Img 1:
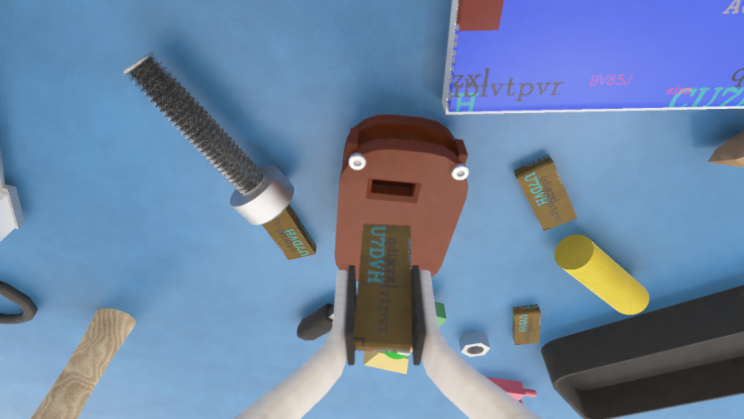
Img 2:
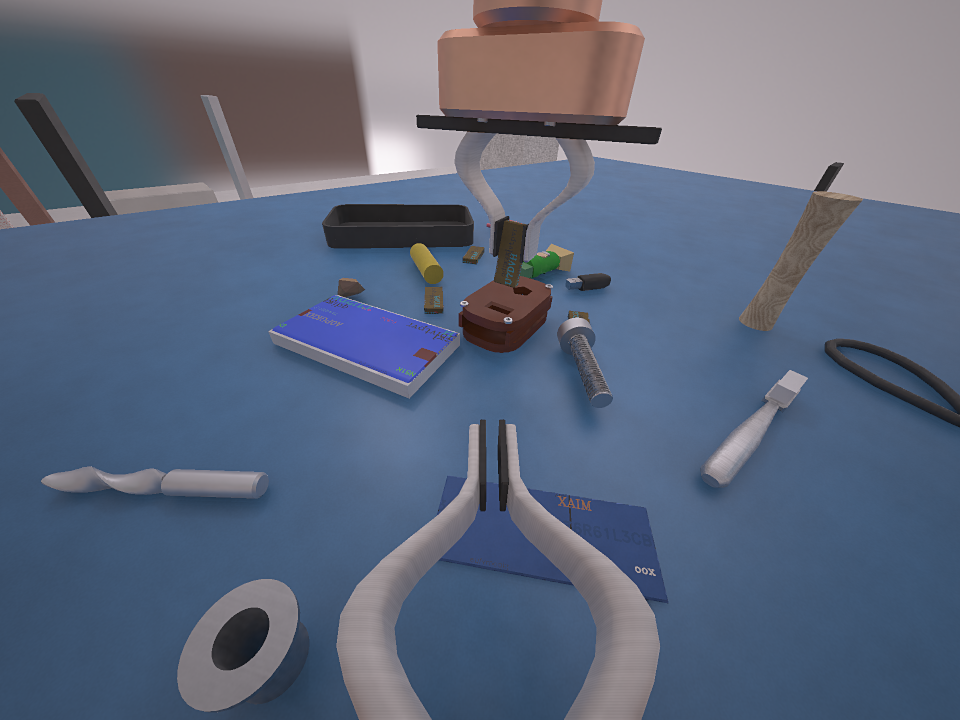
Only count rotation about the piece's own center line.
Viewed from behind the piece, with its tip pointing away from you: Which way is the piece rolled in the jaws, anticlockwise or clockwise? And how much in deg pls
0°
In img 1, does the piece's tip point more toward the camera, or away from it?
Away
